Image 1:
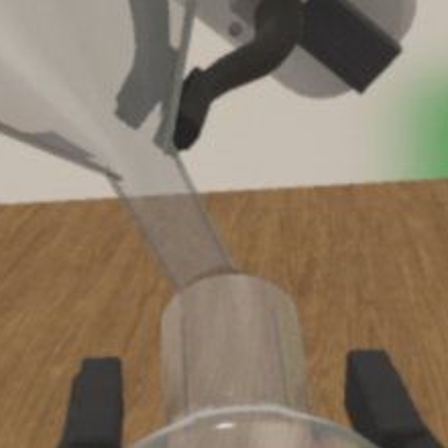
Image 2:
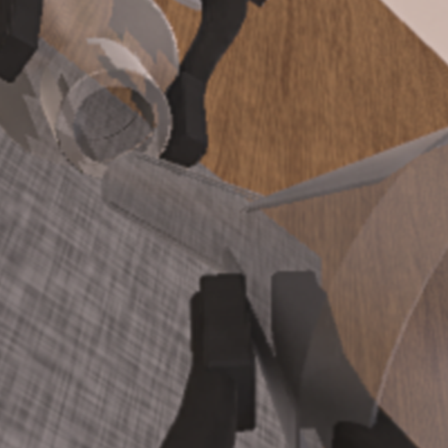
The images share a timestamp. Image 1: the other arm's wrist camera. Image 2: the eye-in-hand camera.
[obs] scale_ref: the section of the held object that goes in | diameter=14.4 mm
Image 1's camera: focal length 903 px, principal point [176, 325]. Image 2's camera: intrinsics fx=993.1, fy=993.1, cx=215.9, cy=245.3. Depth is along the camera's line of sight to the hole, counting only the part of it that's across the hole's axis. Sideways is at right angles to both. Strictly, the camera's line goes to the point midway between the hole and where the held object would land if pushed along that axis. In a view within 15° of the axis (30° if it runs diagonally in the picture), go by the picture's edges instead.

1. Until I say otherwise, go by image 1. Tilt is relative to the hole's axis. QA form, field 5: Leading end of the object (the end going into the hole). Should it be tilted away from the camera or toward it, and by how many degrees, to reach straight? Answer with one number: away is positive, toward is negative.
-17.2°
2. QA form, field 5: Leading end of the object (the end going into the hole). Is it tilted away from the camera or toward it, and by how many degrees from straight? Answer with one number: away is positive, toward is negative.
17.2°
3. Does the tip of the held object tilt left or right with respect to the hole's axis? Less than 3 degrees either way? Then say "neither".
right
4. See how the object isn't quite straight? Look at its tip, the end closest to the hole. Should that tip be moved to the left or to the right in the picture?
Left
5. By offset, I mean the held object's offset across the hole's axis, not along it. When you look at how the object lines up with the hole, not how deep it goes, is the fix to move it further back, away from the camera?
No
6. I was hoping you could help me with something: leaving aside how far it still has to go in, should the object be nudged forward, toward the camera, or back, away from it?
forward
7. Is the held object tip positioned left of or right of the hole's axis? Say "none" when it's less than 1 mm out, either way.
left
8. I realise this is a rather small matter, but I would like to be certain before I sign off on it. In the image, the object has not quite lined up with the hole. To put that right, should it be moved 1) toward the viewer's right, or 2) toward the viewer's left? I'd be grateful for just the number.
1
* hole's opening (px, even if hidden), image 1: [228, 322]
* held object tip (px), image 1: [208, 286]
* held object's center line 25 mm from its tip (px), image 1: [152, 182]
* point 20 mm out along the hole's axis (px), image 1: [221, 241]
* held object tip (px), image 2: [126, 181]
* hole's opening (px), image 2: [114, 126]
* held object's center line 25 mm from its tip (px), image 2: [223, 226]
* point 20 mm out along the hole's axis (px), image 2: [136, 163]
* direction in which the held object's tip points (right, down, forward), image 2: [-0.69, -0.33, 0.65]
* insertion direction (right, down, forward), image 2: [-0.28, -0.42, 0.86]
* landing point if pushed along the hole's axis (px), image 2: [112, 155]
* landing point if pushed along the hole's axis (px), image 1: [212, 343]
